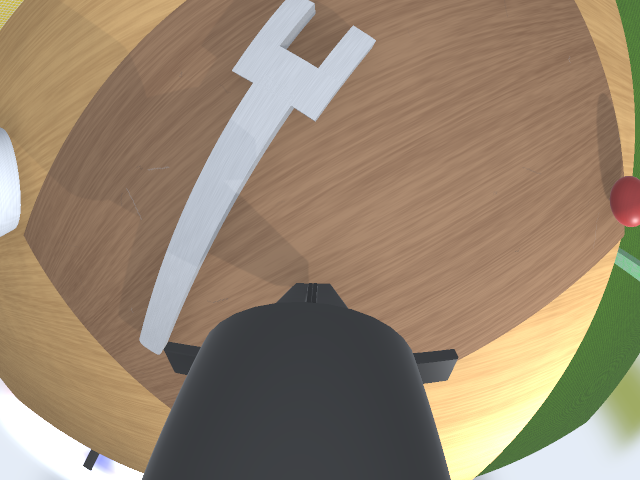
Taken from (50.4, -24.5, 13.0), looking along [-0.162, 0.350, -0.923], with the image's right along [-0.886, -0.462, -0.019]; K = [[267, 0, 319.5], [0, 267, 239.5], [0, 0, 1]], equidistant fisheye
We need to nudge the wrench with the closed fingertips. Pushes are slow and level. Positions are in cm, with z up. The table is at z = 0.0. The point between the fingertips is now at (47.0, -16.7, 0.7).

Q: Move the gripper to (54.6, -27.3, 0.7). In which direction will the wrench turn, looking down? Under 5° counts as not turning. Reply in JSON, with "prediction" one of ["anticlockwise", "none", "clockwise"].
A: {"prediction": "anticlockwise"}

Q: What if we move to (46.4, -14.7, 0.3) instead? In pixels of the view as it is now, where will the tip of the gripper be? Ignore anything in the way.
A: (307, 318)

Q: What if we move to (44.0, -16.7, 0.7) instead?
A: (359, 314)
